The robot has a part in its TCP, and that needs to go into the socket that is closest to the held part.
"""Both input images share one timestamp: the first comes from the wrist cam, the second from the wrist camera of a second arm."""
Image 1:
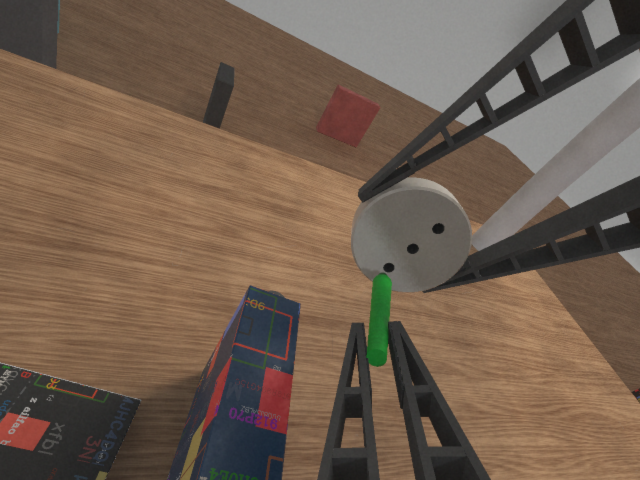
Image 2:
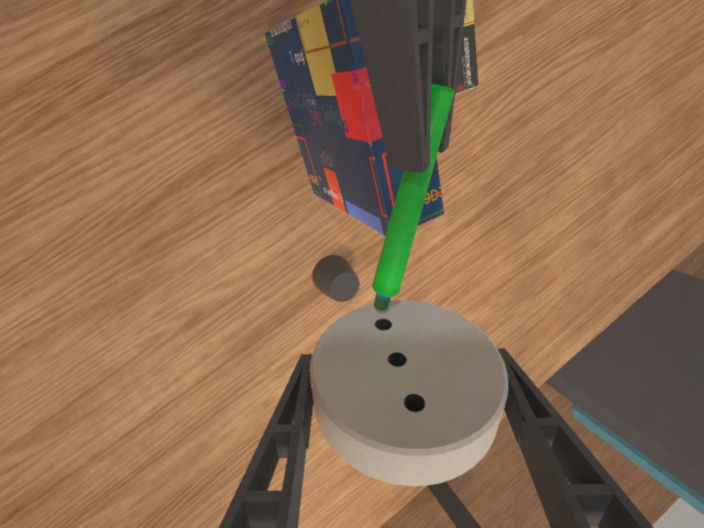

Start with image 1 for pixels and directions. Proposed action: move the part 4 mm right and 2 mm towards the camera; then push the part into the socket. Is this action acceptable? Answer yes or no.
No. Tilt the part's rear end 4° right and 11° away from the camera, pivoting on its tip. Then make that move, and push it straight in.
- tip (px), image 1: x=382, y=276
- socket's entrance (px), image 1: x=388, y=267
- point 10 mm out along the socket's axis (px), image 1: x=390, y=277
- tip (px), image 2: x=380, y=306
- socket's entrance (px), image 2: x=383, y=324
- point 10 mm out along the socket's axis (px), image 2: x=383, y=302
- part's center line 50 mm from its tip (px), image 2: x=418, y=169
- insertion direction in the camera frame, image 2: [0.03, 0.82, 0.57]
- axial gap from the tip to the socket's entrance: 5 mm
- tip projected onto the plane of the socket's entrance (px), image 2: x=380, y=315
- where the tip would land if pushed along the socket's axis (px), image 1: x=382, y=272
